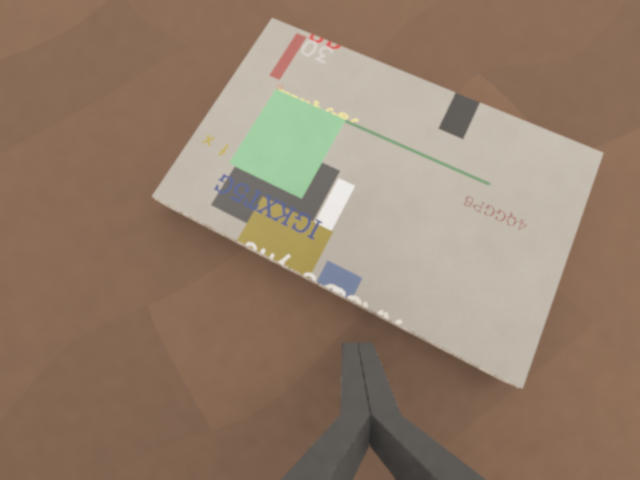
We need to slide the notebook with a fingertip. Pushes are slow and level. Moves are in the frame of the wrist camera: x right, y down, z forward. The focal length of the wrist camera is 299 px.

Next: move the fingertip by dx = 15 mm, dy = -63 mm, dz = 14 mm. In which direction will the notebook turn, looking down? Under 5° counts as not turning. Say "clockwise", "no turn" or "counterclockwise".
counterclockwise

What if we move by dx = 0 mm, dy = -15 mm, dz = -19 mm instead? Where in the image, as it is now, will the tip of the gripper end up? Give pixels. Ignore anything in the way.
[366, 325]
